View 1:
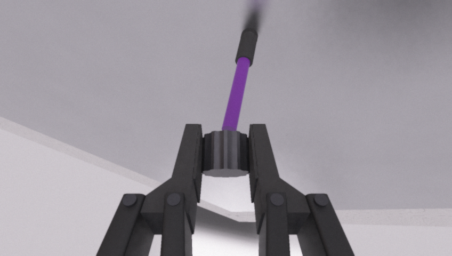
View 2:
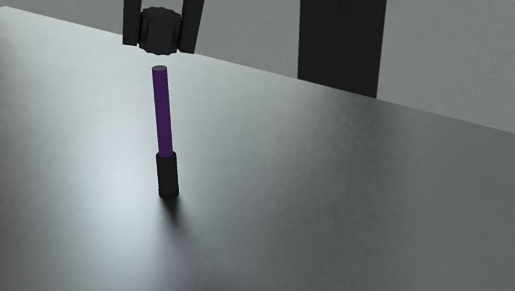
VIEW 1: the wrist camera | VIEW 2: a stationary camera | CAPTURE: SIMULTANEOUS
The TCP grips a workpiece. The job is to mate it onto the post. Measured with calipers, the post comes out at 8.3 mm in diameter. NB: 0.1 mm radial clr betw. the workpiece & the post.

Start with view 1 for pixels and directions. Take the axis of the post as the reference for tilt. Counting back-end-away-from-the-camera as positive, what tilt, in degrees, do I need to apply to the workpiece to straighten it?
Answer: -9 degrees
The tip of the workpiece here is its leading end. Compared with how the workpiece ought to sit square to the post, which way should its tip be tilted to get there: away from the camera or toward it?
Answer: Away from the camera
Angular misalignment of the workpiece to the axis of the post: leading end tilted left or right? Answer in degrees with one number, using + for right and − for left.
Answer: -12
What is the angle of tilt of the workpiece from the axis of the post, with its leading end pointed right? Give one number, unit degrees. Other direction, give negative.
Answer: -12
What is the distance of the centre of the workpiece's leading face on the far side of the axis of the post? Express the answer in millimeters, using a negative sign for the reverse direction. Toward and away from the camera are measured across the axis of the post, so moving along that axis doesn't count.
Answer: -9
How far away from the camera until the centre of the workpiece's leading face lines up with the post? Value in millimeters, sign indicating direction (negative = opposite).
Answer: 9
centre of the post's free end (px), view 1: [228, 130]
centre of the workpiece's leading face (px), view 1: [225, 138]
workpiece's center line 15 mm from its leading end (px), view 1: [225, 168]
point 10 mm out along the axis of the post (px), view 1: [225, 146]
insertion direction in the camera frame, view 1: [0.19, -0.84, 0.51]
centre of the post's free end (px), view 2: [159, 67]
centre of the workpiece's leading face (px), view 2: [157, 45]
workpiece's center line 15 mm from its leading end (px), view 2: [161, 20]
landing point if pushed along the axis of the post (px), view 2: [159, 62]
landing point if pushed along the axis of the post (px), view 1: [229, 121]
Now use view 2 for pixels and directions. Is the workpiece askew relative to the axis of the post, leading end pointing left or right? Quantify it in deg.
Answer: left, 11°
